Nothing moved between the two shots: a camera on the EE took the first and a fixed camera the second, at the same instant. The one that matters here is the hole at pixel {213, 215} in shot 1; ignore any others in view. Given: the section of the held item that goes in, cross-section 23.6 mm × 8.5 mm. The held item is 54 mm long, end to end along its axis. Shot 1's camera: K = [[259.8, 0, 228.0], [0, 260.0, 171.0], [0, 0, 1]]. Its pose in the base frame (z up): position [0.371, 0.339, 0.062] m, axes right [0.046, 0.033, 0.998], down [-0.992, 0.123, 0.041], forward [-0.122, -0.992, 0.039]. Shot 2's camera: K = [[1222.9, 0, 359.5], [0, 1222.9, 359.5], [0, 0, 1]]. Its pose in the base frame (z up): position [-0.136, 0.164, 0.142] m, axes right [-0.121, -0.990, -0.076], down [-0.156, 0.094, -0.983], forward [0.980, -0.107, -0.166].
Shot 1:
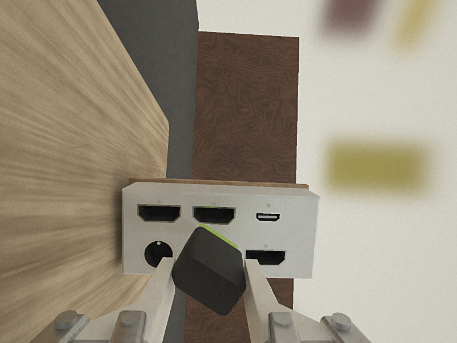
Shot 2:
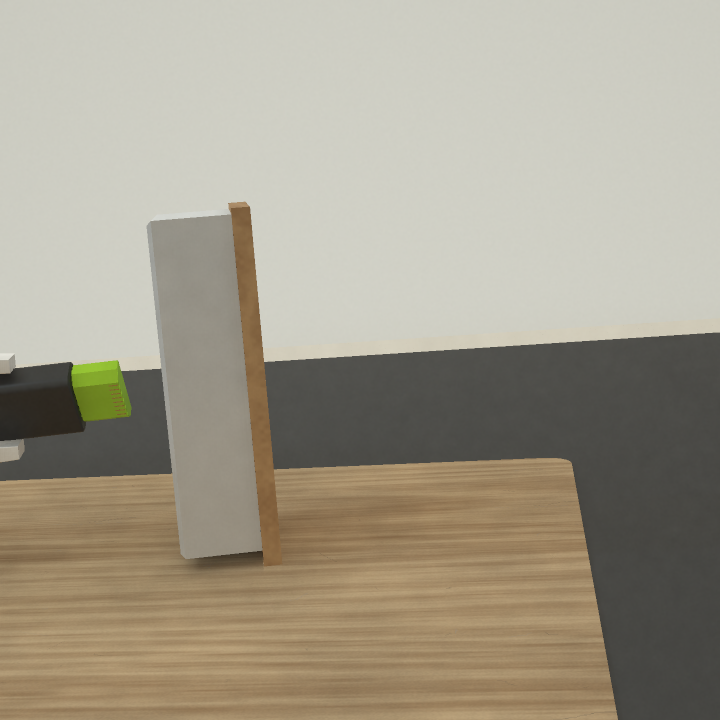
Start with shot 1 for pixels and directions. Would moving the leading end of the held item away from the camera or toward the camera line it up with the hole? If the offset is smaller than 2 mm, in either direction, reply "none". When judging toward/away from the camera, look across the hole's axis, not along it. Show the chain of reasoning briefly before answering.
Shot 1: leading end at (215, 240), hole at (213, 215)
Shot 2: leading end at (124, 391), hole at (168, 387)
Let g be the gap along the axis, d the offset away from shot 1's camera, and s the offset to the right in shot 1
s ≈ 1.7 mm
In shot 1 it looks 13.3 mm out along the axis: 0.29 g + 0.96 d - 0.02 s = 13.3
In shot 2 it looks 16.3 mm out along the axis: 1.0 g + 0.05 d + 0.01 s = 16.3
Solving: g = 15.8 mm, d = 9.1 mm
Final answer: toward

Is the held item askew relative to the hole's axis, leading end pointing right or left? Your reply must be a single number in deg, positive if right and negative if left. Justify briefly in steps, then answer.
Leading end at (215, 240)
50 mm back along its center line: (208, 281)
If it were straight, that would be at (213, 295)
The difference has a component of 5.6 px left
At about 2.84 px/mm, that's 5.6 / 2.84 = 2.0 mm
Its tail end leans asin(2.0 / 50) = 2° that way, so its leading end points right
Final answer: 2

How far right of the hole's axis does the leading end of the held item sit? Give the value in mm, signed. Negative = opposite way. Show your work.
Leading end at (215, 240), hole at (213, 215)
Gap along the axis ≈ 15.9 mm
Pushed straight in, it lands at (215, 230)
Its miss has a component of 2.8 px right
Scale that way ≈ 1.66 px/mm
Offset = 2.8 / 1.66 = 1.7 mm
Final answer: 1.7

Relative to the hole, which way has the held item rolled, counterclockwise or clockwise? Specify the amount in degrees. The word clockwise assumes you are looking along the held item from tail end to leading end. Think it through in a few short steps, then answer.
Across its leading end, its midline runs from (197, 228) to (233, 252)
Matched to the hole, that would run from (193, 239) to (237, 241)
So it's rolled about 30° clockwise
Final answer: clockwise, 30°

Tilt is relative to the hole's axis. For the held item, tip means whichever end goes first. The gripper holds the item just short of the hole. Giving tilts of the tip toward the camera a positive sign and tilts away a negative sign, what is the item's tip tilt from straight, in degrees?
-6°
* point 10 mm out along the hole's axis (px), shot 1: (213, 220)
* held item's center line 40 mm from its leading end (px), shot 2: (16, 404)
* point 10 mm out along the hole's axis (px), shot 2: (142, 389)
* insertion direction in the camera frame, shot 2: [0.99, -0.09, 0.11]
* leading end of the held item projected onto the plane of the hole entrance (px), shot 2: (167, 387)
